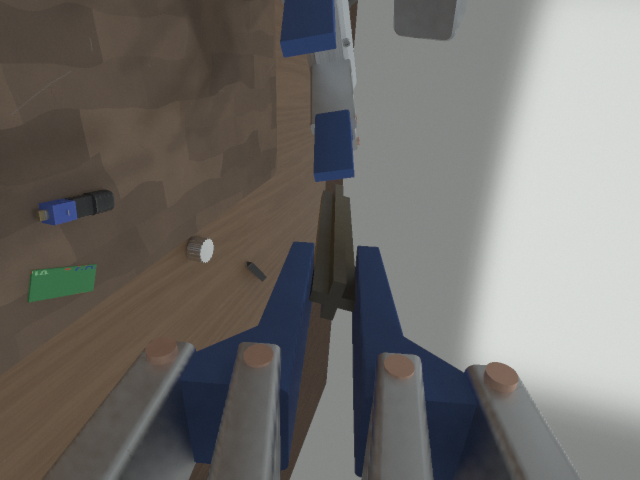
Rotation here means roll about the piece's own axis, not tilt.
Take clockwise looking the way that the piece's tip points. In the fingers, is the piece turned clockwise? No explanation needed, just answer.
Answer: yes
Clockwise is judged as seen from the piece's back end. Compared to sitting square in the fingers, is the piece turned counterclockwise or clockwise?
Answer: clockwise
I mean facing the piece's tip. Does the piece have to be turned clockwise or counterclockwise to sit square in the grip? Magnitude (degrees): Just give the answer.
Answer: clockwise, 14 degrees
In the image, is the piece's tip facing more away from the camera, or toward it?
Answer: away
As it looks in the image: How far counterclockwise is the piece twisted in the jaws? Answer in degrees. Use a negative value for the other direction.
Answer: -14
